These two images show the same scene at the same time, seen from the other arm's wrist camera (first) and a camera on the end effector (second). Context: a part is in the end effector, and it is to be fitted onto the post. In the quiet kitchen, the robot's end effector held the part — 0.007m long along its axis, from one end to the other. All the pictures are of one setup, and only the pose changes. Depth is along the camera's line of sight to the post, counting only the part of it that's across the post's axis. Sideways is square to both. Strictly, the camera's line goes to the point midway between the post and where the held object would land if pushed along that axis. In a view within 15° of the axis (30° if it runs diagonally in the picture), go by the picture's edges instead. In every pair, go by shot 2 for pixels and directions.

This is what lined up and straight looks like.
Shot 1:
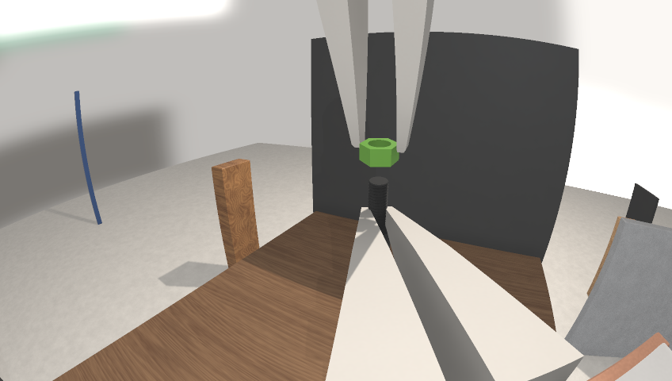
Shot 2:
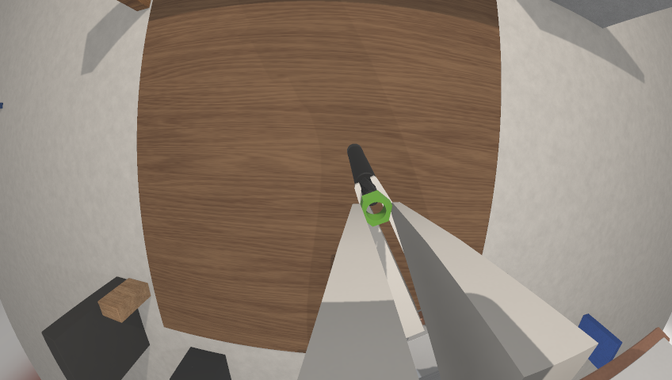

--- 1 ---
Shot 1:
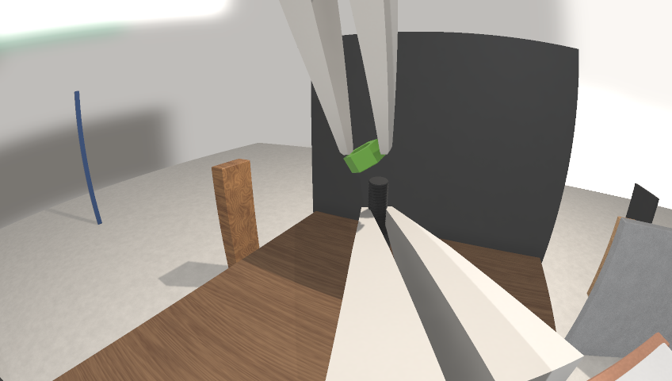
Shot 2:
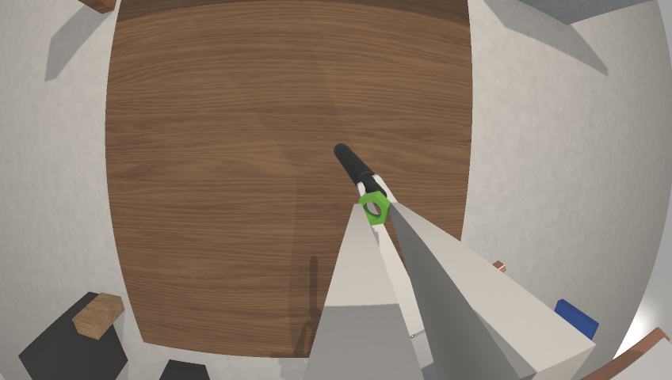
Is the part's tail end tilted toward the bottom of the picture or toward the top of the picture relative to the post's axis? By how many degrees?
1 degree down

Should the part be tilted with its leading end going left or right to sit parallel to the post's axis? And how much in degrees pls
32 degrees left

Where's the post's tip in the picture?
x=379, y=197

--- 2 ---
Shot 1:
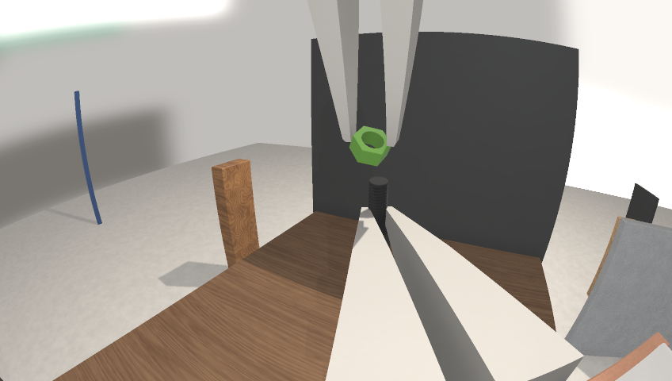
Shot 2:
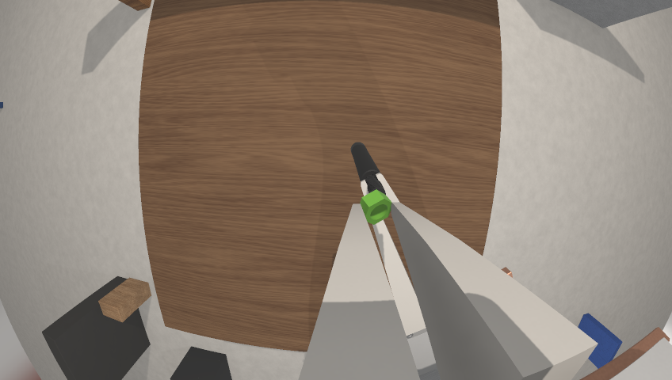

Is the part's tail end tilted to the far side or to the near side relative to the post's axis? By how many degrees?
27 degrees to the far side

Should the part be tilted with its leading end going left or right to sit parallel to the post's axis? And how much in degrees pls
14 degrees right

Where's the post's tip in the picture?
x=378, y=195

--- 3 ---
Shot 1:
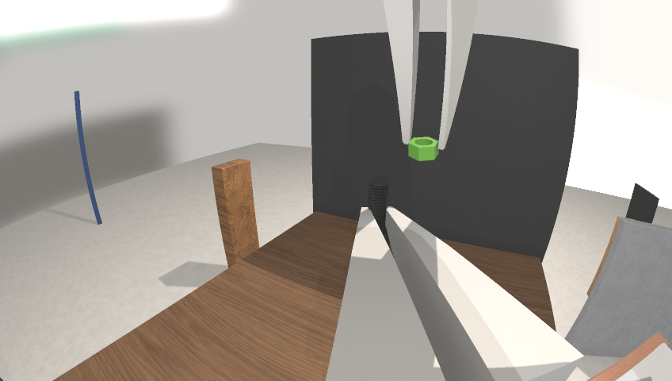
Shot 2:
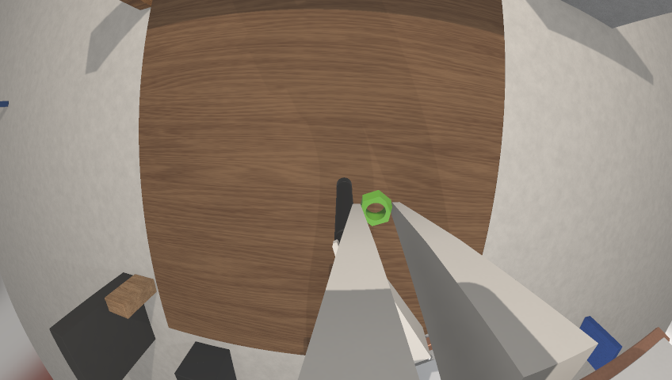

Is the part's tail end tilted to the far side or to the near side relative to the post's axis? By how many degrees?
4 degrees to the far side

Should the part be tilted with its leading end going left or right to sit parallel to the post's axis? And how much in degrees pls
4 degrees left

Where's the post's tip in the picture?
x=345, y=262

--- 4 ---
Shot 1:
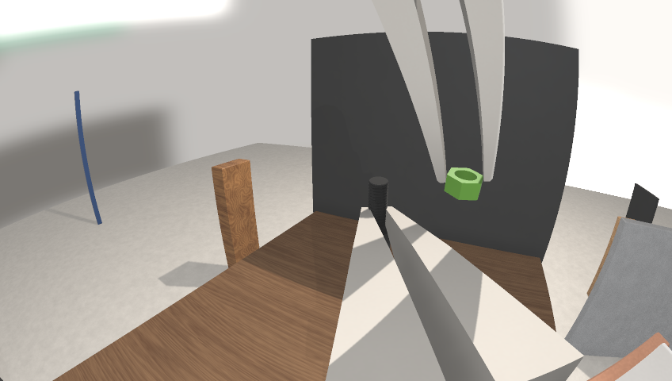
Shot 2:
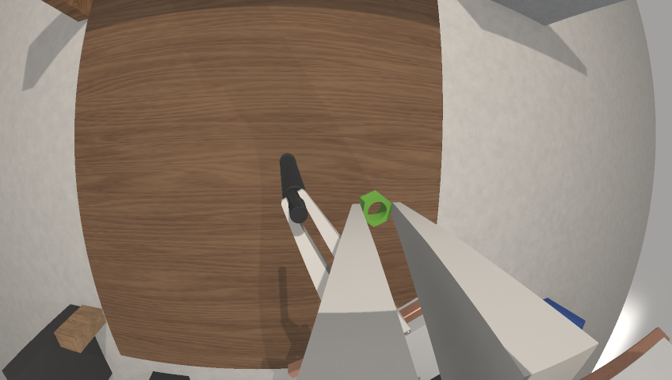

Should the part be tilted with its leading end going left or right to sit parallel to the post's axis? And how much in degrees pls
1 degree right

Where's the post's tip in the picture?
x=298, y=215

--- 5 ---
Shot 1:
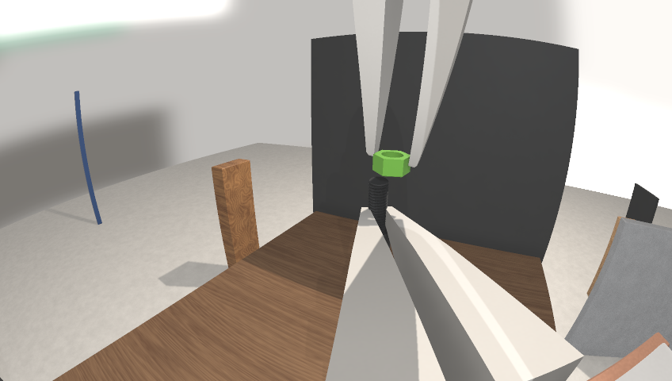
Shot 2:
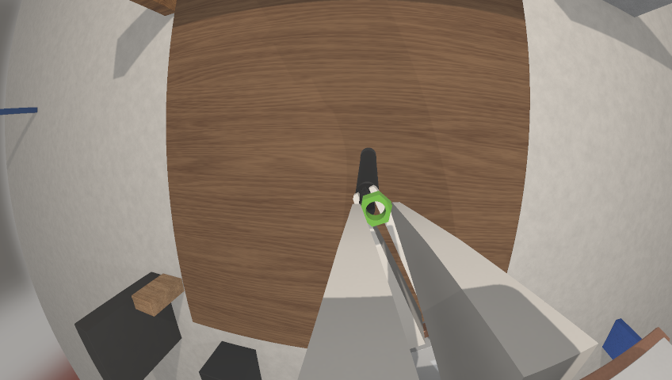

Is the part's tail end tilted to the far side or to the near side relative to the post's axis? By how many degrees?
6 degrees to the near side

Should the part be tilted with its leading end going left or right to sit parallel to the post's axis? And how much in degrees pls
0 degrees

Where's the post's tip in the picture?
x=366, y=210
